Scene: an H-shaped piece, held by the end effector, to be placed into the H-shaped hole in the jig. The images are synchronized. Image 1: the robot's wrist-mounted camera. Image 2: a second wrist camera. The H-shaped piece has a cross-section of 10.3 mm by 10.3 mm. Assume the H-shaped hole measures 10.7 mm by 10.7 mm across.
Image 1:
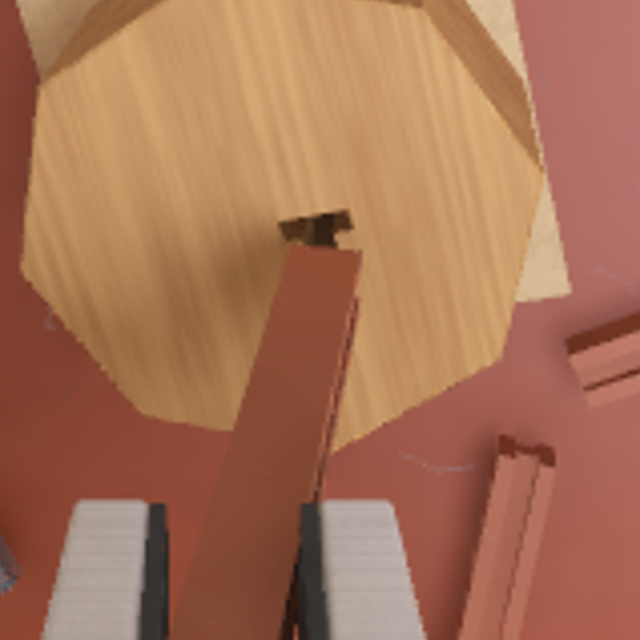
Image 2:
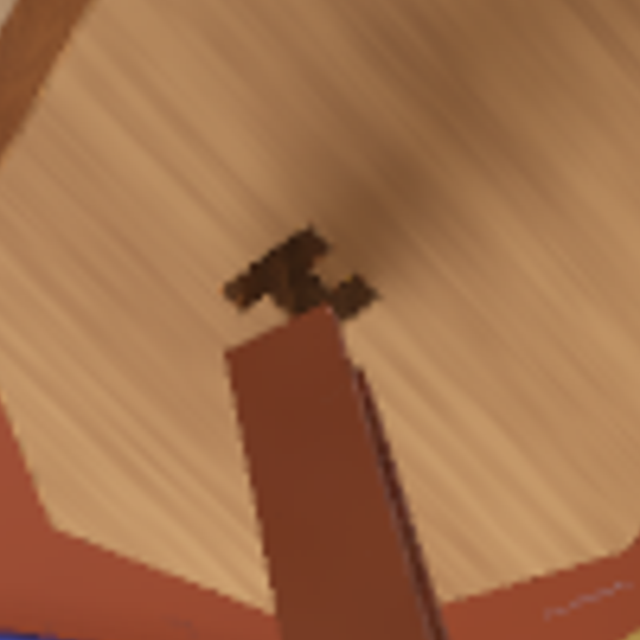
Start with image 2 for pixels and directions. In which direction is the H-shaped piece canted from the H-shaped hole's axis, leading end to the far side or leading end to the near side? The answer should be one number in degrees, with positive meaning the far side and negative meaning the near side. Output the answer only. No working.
2.5

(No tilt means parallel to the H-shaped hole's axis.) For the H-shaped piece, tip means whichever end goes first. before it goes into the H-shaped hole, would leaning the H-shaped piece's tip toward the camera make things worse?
no

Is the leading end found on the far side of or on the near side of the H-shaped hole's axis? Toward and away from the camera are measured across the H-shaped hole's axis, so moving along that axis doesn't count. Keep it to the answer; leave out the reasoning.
Far side

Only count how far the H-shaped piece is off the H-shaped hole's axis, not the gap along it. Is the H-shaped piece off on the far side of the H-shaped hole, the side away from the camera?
Yes

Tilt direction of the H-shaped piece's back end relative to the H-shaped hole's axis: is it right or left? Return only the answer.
Right

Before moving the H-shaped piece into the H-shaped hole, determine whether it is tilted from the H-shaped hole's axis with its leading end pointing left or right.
Left

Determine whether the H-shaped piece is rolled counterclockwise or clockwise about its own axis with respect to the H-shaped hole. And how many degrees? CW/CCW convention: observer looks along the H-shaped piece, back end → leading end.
Clockwise, 14.5 degrees

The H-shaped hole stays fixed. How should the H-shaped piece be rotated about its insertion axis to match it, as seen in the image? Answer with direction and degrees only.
counterclockwise 14.5 degrees

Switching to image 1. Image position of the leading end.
x=325, y=279

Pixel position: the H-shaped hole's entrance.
x=321, y=247

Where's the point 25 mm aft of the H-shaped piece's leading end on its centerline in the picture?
x=300, y=376

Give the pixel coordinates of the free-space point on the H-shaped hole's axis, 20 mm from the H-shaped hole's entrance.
x=313, y=314

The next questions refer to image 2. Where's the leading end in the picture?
x=299, y=370

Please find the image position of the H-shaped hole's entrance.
x=299, y=295

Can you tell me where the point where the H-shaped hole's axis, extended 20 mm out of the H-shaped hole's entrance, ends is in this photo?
x=314, y=412

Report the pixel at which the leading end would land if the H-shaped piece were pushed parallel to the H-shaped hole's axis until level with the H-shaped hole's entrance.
x=291, y=307

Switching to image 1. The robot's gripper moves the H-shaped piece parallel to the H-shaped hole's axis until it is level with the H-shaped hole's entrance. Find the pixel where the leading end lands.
x=329, y=243
